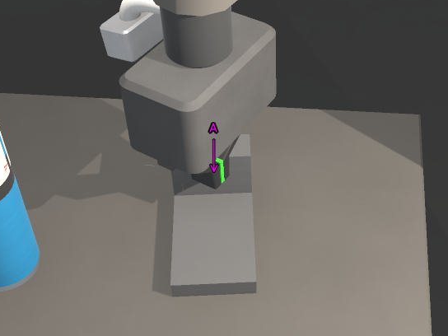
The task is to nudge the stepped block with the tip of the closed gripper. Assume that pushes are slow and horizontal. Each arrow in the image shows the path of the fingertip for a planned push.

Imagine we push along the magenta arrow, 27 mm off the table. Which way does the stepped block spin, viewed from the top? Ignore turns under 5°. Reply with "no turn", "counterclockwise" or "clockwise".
no turn

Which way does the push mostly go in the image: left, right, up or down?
down

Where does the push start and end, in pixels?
From (213, 139) to (213, 171)
